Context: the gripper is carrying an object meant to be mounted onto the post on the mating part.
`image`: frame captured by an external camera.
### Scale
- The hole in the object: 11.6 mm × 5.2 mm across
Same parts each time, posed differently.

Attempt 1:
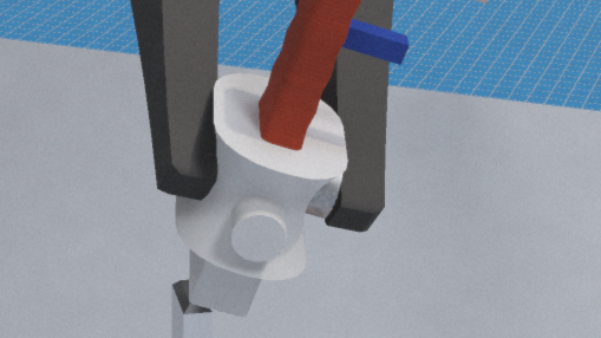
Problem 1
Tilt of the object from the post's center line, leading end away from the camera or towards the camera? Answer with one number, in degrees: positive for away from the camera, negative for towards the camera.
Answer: 8
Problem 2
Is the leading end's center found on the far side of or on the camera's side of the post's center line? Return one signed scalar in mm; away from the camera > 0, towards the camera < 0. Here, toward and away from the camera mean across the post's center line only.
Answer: -2.3
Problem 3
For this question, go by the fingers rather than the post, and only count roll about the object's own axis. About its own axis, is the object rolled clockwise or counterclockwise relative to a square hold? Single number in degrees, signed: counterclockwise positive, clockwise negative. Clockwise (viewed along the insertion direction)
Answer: -9
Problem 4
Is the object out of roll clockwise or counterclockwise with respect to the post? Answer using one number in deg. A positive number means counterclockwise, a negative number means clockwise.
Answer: -9
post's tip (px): (192, 291)
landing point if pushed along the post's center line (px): (216, 298)
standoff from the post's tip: 2.4 mm

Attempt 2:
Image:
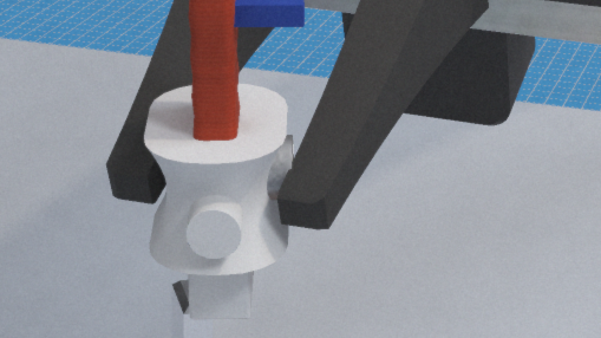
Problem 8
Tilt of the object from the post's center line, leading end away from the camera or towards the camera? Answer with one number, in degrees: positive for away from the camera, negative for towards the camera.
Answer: 4
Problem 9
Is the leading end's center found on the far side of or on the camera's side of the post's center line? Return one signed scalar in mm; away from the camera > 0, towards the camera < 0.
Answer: -2.9
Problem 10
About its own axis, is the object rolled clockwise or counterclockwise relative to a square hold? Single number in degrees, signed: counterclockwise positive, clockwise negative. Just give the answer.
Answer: 19
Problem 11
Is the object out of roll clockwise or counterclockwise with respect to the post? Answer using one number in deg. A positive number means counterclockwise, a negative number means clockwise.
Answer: -13
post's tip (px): (192, 291)
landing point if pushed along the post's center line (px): (222, 299)
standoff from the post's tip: 0.8 mm

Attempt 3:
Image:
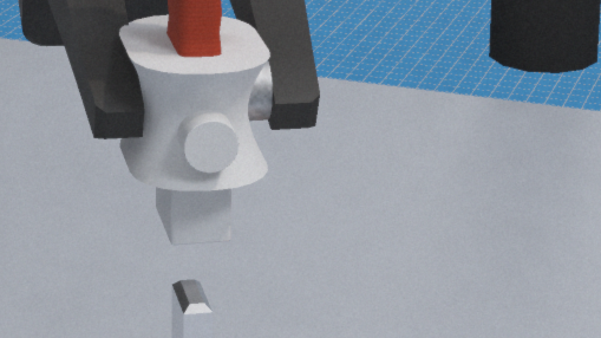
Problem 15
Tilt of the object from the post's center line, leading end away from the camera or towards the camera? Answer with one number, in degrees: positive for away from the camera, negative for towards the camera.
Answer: 0
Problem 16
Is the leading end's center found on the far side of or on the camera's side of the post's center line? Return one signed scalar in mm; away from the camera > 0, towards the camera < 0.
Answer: 0.0
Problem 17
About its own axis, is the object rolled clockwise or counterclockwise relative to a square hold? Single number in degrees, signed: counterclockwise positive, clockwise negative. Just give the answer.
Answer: 0
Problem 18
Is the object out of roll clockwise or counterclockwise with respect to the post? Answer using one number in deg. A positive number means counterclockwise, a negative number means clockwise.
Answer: 0
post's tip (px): (192, 291)
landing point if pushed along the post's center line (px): (192, 291)
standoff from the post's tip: 10.9 mm

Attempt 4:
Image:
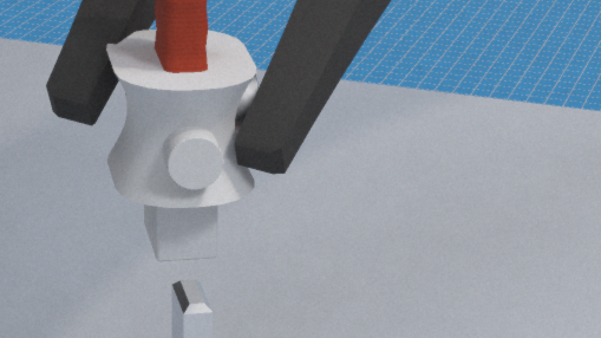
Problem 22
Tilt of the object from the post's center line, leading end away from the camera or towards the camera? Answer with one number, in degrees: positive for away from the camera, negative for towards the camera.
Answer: 0
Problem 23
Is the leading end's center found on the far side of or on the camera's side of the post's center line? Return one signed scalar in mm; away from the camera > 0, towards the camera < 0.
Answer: -2.5
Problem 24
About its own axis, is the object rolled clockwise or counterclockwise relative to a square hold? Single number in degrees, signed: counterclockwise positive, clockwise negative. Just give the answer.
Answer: 30
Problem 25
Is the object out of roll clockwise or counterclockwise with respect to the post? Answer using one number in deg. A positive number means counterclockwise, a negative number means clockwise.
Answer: -1
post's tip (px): (192, 291)
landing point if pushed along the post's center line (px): (179, 298)
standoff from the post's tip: 9.4 mm

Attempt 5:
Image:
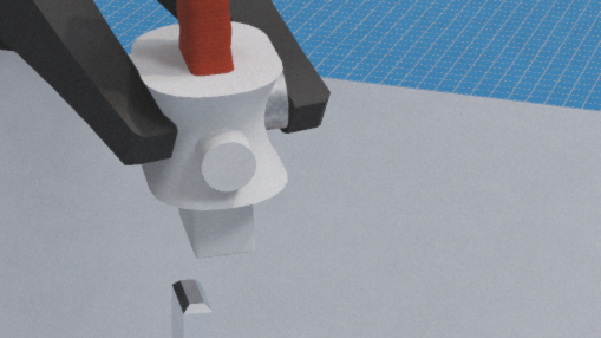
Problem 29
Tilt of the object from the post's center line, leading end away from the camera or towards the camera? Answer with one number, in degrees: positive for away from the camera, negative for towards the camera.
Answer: 4
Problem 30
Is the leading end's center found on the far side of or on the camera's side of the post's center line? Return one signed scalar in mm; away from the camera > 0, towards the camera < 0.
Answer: -0.4
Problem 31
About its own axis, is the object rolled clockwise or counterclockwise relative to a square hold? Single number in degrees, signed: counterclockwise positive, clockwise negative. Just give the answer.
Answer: -21
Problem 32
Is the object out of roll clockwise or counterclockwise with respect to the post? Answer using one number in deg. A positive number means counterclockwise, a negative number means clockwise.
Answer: 0
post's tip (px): (192, 291)
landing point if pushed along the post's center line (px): (215, 292)
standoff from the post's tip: 9.7 mm

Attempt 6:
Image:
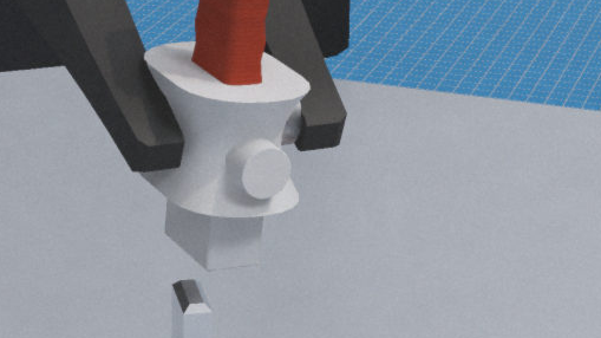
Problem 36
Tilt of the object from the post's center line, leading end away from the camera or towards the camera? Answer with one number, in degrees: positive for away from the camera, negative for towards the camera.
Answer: -1
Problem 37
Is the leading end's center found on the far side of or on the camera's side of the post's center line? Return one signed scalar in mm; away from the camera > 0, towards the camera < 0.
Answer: 1.7
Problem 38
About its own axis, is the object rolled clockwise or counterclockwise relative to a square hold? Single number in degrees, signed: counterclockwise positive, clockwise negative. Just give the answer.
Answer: 5
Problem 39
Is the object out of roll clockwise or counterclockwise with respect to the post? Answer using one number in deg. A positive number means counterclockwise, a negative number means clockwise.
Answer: 15
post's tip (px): (192, 291)
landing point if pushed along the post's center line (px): (210, 286)
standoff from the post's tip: 6.1 mm

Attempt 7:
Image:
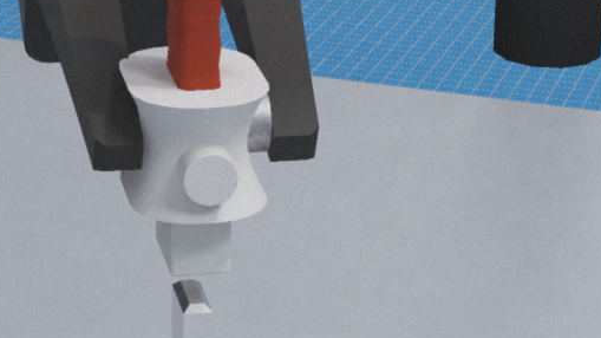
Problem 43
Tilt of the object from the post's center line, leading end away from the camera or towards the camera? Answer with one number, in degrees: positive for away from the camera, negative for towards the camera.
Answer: 0
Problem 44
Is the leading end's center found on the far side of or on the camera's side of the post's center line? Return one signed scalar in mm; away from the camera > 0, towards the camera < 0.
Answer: 0.1
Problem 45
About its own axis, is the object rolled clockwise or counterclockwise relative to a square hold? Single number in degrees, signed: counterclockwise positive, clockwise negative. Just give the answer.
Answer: 0
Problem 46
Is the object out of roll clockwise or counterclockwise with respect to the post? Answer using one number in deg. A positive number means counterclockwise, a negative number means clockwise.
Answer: 0
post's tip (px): (192, 291)
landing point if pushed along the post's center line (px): (192, 291)
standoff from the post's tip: 5.9 mm

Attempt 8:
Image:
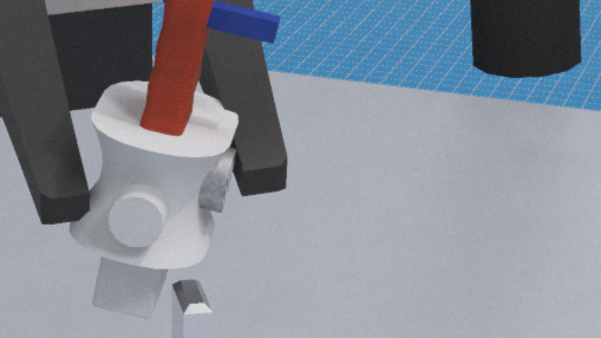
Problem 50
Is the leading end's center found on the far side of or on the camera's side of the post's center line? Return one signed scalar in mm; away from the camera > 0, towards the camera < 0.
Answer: -2.2
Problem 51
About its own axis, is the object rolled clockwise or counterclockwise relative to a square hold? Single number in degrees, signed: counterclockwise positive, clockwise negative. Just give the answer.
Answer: -20
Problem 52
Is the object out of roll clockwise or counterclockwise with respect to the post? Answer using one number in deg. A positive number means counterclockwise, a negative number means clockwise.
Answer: -17
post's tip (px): (192, 291)
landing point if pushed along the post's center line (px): (129, 298)
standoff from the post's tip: 1.0 mm
